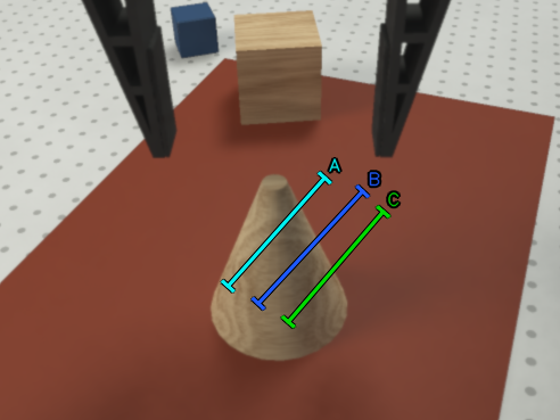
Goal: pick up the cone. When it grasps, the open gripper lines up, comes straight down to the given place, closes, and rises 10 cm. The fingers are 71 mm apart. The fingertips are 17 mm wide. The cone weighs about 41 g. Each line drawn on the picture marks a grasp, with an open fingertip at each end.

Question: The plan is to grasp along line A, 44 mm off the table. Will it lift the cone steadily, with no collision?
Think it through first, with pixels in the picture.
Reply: Open fingertips: (228, 286) and (324, 177)
Way in: clear.
The fingers overlap it by 22 mm from their tips.
Width at the pads: 24 mm
Once gripped, the pads press on it about 20° from head-on.
Weight: about 41 g
Center of mass: (277, 272), 1 mm horizontally from the middle of where it's gripped
The pads can hold that.
Answer: Yes
